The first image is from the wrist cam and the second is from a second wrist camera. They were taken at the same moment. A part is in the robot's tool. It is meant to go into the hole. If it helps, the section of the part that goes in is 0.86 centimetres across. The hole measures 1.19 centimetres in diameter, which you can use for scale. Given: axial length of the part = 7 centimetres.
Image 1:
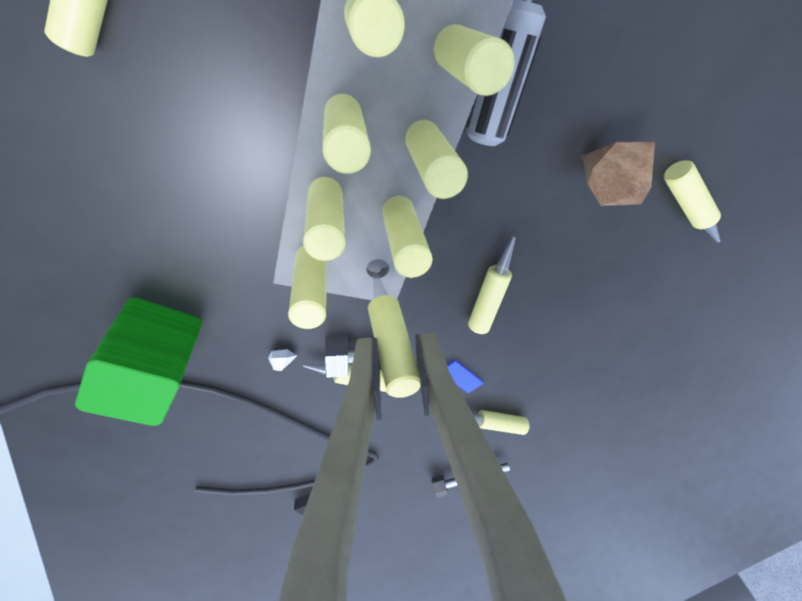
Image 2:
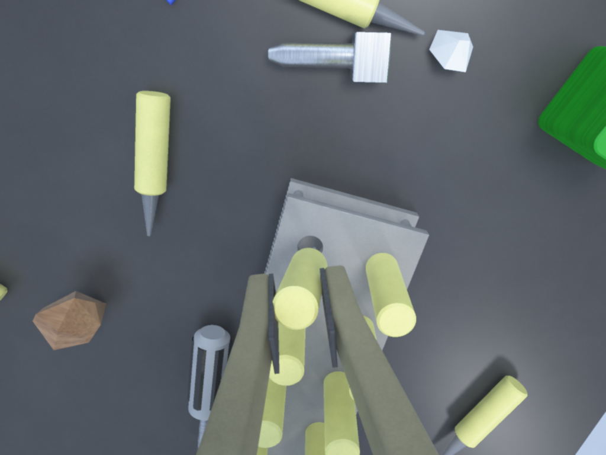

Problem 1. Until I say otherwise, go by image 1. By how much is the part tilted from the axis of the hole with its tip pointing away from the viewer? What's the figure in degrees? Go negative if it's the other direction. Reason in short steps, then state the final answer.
Tip at [374, 271]
50 mm back along its center line: [394, 348]
If it were straight, that would be at [384, 337]
The difference has a component of 13.3 px away from the viewer
At about 1.68 px/mm, that's 13.3 / 1.68 = 7.9 mm
Its rear end leans asin(7.9 / 50) = 9° that way, so its tip points toward the viewer
Answer: -9
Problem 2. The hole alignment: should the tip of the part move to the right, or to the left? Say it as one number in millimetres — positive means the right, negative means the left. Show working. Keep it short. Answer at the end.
Tip at [374, 271], hole at [377, 268]
Gap along the axis ≈ 1.9 mm
Pushed straight in, it lands at [374, 269]
Its miss has a component of 3.6 px to the left
Scale that way ≈ 1.93 px/mm
Offset = 3.6 / 1.93 = 1.9 mm
Answer: 1.9
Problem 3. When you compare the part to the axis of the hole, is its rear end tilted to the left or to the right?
Right
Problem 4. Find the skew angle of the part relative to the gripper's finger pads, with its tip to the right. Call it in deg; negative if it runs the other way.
-8
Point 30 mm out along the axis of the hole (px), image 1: [383, 304]
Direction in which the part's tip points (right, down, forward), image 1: [-0.21, -0.71, 0.67]
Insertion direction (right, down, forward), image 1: [-0.14, -0.61, 0.78]
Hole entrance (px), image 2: [310, 247]
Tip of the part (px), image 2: [314, 248]
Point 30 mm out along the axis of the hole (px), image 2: [309, 278]
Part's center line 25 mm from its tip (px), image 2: [308, 265]
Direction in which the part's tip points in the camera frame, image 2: [0.11, -0.23, 0.97]
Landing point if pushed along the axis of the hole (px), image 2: [314, 247]
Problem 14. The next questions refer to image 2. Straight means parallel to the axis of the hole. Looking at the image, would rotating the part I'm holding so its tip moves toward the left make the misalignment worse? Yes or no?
No
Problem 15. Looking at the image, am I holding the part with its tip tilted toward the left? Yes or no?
No
